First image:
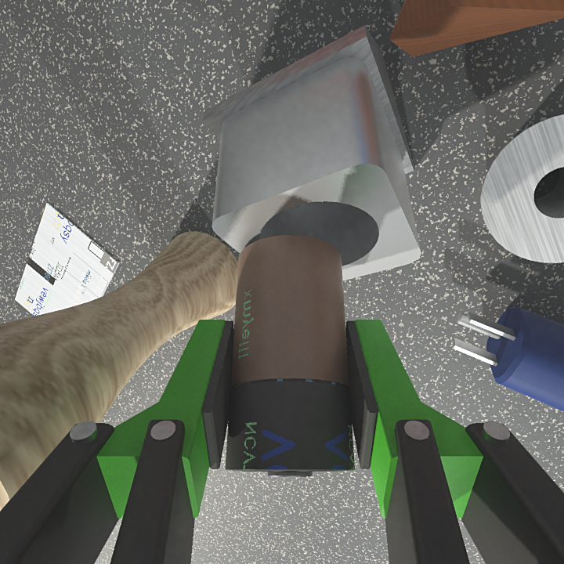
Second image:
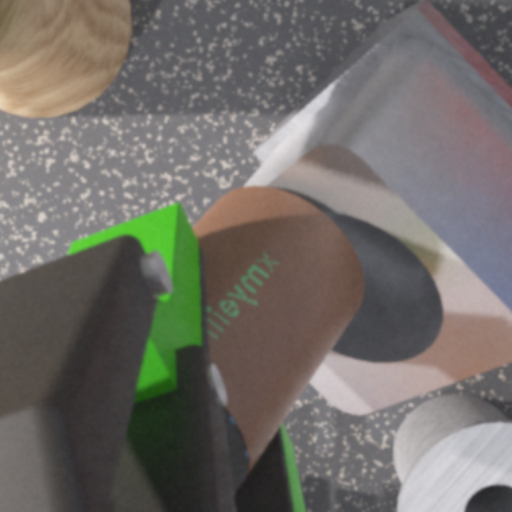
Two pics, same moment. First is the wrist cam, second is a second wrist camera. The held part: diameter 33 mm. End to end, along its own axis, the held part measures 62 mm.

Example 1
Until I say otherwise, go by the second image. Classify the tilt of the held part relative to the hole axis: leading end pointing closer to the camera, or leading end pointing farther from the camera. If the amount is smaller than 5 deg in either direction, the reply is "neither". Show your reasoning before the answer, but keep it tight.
If it were straight, the held part would be seen about 48° from end-on
It's seen about 50° from end-on
Its back end leans 50 - 48 = 2° farther from the camera, so its leading end points closer to the camera
=> neither
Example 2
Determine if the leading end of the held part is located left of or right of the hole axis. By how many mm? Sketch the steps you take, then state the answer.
Leading end at (283, 258), hole at (346, 291)
Gap along the axis ≈ 1.5 mm
Pushed straight in, it lands at (287, 253)
Its miss has a component of 70.2 px left
Scale that way ≈ 5.4 px/mm
Offset = 70.2 / 5.4 = 13.0 mm
=> 13.0 mm left
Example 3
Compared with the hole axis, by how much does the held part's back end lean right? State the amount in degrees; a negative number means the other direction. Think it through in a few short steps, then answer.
Leading end at (283, 258)
20 mm back along its center line: (228, 326)
If it were straight, that would be at (233, 328)
The difference has a component of 5.3 px left
At about 5.84 px/mm, that's 5.3 / 5.84 = 0.9 mm
Its back end leans asin(0.9 / 20) = 3° that way, so its leading end points right
=> -3
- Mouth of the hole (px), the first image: (318, 240)
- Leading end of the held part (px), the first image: (289, 261)
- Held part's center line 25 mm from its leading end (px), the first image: (289, 335)
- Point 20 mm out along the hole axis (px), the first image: (322, 299)
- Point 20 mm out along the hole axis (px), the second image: (301, 365)
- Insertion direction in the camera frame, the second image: [0.51, -0.57, 0.64]
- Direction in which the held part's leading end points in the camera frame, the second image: [0.55, -0.56, 0.62]
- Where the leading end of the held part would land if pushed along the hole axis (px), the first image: (289, 257)
